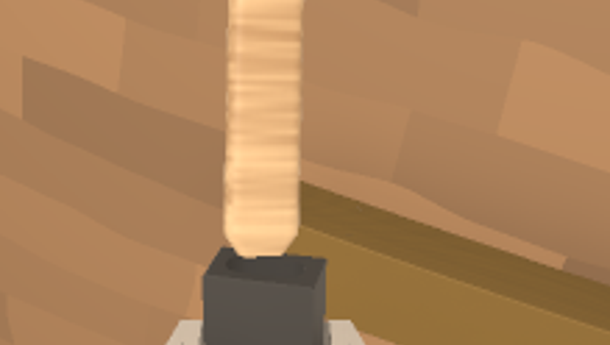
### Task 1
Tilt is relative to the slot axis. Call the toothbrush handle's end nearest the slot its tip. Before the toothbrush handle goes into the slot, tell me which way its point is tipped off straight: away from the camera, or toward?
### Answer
Toward
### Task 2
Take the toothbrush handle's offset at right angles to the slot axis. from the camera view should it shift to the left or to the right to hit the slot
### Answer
to the right
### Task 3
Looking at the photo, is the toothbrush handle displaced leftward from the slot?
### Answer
Yes
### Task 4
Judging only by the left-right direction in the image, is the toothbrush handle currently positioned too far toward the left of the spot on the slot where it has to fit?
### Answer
Yes
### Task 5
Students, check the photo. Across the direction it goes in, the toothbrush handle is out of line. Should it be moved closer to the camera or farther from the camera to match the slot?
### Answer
Farther
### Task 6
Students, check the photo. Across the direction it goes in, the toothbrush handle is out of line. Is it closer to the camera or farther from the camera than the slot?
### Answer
Closer
